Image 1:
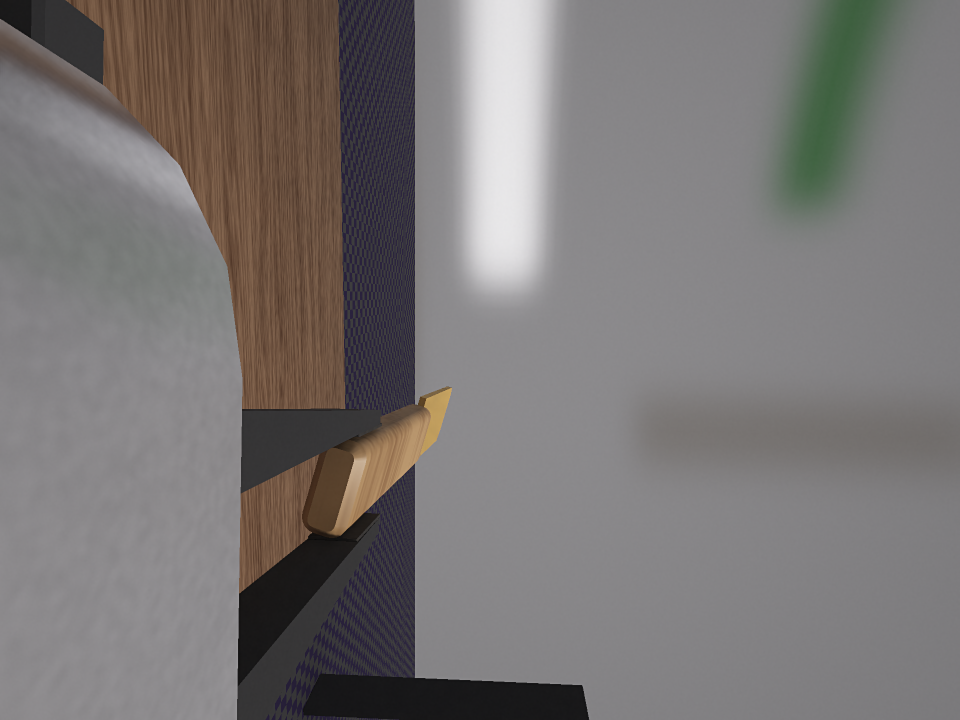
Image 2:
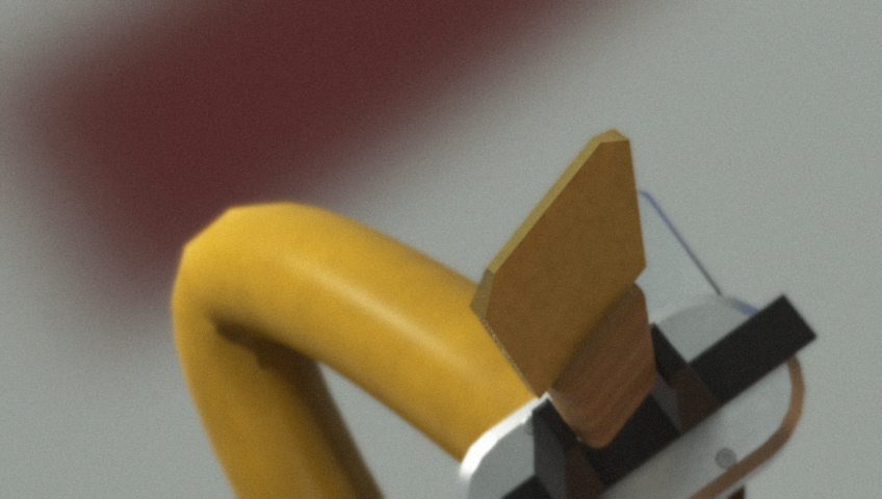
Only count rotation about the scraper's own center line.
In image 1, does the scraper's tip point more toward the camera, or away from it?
away
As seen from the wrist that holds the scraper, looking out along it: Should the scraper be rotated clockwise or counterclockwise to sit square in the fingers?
counterclockwise
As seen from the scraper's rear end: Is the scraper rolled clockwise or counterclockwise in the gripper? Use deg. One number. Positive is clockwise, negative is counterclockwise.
16
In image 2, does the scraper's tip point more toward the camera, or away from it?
toward
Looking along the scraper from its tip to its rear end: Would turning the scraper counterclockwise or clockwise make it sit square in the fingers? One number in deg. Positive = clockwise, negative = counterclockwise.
16
